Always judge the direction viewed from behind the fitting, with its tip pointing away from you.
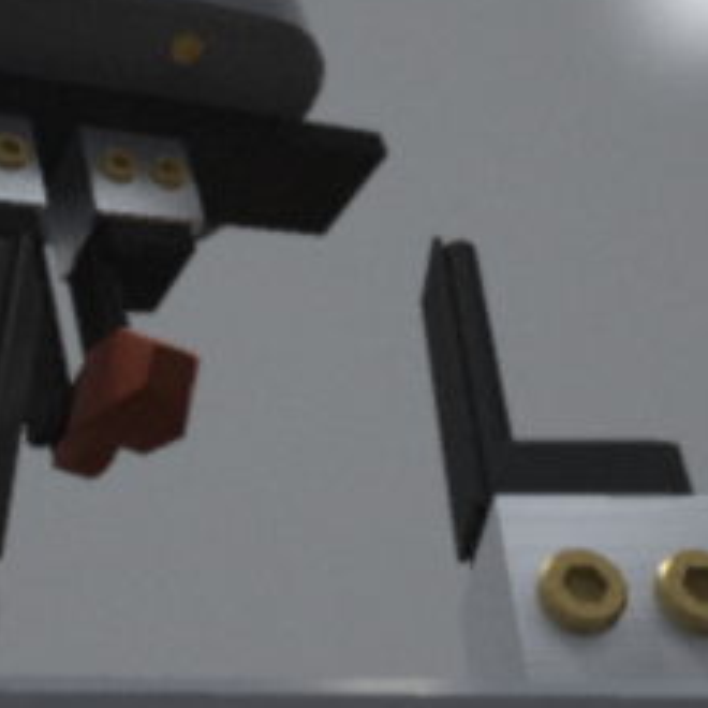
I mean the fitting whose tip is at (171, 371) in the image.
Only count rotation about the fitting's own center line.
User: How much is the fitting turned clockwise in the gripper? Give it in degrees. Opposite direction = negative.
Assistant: -17
